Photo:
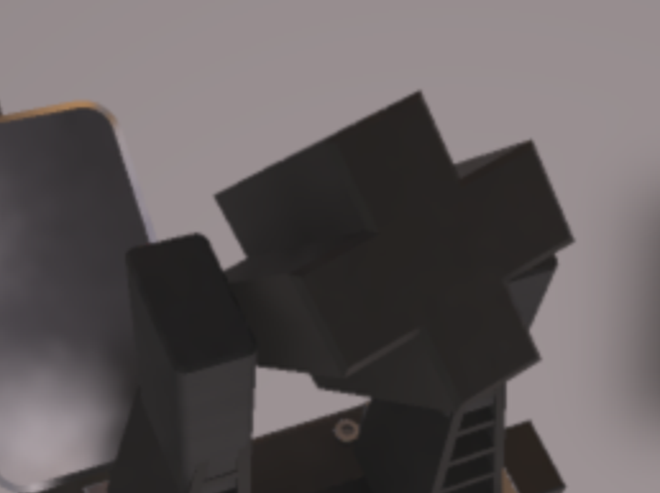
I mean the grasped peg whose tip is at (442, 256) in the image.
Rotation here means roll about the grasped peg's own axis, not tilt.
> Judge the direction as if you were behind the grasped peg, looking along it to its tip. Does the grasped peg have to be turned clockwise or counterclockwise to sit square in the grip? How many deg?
Counterclockwise, 13°
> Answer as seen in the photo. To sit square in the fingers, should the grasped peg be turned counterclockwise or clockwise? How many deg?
Clockwise, 13°
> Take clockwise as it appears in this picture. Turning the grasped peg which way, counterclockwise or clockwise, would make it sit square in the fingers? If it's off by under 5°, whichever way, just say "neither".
Clockwise
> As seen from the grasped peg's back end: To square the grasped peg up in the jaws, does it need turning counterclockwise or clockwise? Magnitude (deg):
Counterclockwise, 13°
